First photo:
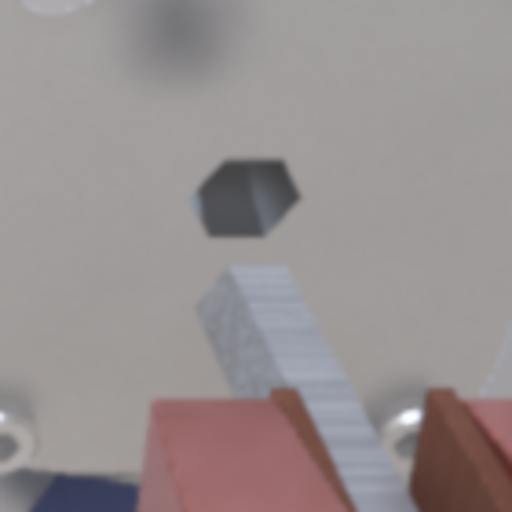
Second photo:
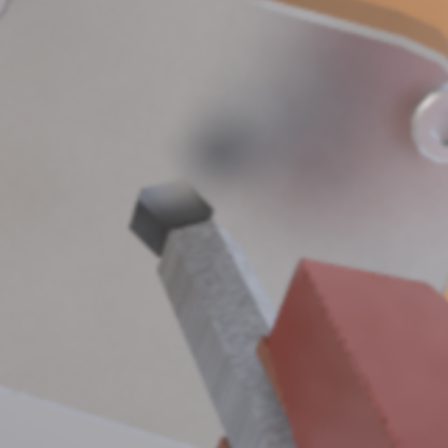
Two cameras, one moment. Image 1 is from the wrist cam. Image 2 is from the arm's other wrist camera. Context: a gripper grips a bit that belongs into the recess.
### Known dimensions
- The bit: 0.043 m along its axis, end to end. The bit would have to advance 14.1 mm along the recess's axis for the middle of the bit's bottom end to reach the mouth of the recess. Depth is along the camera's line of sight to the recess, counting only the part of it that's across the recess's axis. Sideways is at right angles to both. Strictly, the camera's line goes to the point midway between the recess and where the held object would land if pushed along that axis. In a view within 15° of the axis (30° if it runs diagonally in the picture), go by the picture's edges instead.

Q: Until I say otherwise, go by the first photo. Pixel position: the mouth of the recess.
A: (245, 198)

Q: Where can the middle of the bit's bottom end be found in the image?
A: (248, 305)

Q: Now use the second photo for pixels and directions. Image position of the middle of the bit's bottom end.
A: (197, 256)

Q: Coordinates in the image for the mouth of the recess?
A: (171, 218)

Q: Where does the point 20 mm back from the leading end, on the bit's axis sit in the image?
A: (252, 371)

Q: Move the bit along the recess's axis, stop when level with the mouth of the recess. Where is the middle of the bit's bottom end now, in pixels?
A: (208, 200)

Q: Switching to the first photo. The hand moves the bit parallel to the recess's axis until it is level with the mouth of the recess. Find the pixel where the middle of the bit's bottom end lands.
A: (213, 168)

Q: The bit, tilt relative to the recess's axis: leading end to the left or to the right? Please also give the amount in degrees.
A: left, 6°

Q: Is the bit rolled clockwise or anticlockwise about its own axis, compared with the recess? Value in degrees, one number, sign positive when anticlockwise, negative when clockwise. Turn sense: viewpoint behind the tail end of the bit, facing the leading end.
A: 0

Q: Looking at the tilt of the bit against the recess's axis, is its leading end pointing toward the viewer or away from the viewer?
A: away

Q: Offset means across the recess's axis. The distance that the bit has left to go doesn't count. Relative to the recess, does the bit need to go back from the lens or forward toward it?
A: Back from the lens, 3.4 mm.

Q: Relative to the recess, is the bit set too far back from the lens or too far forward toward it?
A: Too far forward toward the lens, 3.4 mm.

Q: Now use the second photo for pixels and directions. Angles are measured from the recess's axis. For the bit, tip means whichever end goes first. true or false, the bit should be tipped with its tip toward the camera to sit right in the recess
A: false
